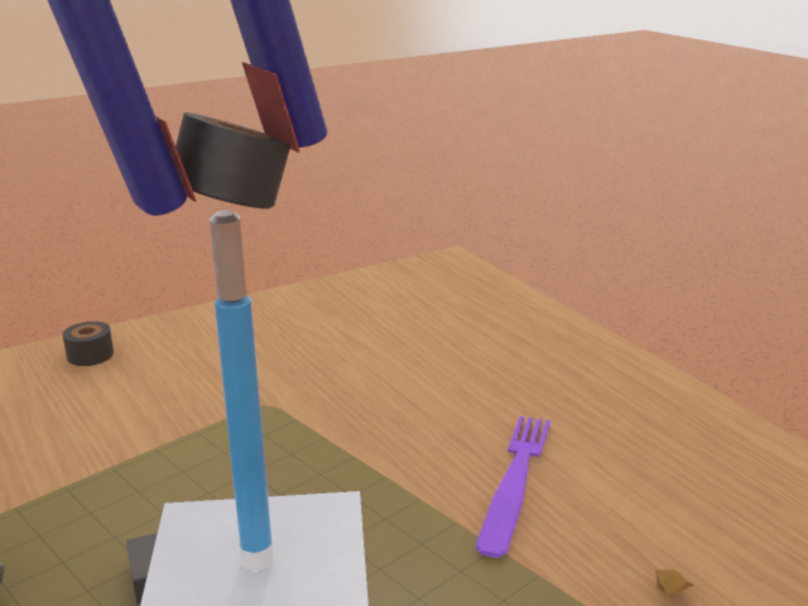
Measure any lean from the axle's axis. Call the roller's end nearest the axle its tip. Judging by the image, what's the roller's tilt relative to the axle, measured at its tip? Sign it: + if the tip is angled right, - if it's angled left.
-20°
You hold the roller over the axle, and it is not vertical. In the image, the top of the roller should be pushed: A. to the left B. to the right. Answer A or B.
A
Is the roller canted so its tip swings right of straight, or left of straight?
Left
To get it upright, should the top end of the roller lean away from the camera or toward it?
toward
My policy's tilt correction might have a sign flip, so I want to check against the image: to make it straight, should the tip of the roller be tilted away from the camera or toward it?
The tip should be tilted away from the camera.
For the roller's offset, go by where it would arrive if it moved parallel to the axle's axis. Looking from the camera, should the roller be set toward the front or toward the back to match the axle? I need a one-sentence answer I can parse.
It should be set toward the back.
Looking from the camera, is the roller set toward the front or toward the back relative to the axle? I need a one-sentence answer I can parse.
It is set toward the front.
